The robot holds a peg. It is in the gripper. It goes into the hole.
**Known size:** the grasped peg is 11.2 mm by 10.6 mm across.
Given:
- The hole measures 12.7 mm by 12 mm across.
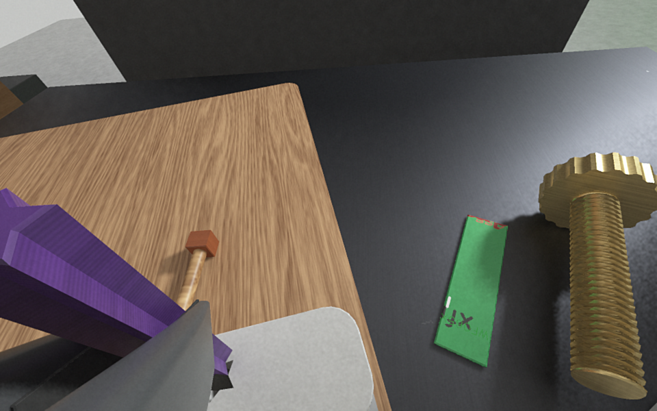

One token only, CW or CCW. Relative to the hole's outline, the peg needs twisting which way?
CCW

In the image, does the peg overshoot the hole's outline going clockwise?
Yes.

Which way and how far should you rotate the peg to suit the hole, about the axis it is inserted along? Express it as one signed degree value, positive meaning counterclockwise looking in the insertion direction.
+13°

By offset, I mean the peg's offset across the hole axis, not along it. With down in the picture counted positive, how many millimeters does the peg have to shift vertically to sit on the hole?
3.5 mm

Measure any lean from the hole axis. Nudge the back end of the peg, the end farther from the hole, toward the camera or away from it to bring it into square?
Away from it

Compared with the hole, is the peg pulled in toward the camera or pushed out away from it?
Pushed out

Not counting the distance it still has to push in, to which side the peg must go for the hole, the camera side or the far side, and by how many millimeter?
To the camera side, 1.6 mm.
